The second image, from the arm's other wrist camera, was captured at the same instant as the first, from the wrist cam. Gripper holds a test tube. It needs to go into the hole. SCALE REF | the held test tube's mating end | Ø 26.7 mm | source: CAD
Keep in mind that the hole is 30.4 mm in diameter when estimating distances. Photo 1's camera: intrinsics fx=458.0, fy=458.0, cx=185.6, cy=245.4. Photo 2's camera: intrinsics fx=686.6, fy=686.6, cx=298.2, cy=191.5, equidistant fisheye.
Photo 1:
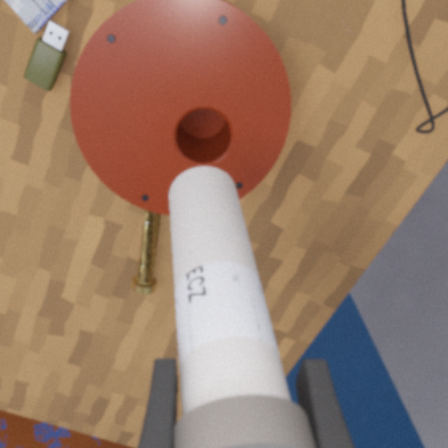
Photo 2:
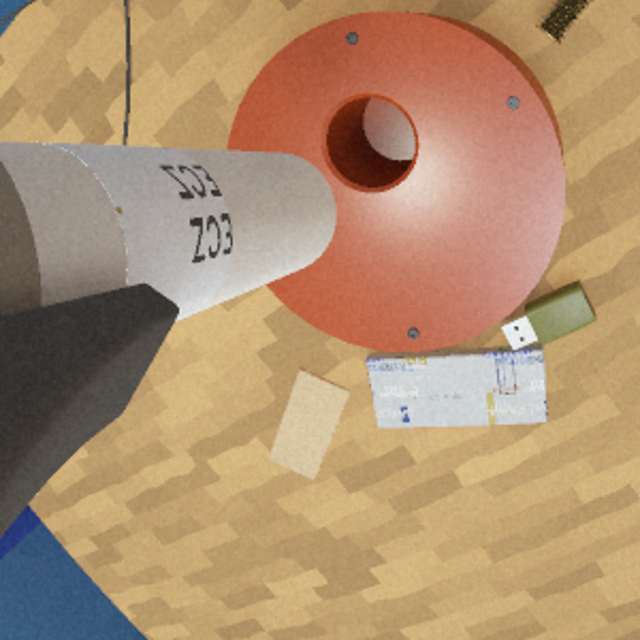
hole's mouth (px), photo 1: [203, 137]
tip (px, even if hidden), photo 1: [202, 194]
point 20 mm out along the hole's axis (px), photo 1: [203, 149]
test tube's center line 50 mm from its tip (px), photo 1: [216, 284]
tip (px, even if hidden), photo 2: [280, 212]
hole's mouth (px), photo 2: [368, 143]
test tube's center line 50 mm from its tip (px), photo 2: [165, 233]
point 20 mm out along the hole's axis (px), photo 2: [351, 155]
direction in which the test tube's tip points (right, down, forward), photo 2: [0.33, -0.04, 0.94]
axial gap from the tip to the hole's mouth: 78.7 mm
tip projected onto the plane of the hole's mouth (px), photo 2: [370, 149]
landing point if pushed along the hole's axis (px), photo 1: [201, 135]
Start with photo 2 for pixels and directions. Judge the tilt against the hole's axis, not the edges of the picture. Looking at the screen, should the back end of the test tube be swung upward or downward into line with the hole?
downward
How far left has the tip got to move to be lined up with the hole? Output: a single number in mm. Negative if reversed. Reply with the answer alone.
0.6
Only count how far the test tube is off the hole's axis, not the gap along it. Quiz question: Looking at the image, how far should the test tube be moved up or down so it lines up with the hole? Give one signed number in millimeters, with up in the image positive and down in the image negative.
+1.9 mm
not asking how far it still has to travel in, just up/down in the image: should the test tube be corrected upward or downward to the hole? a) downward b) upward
b
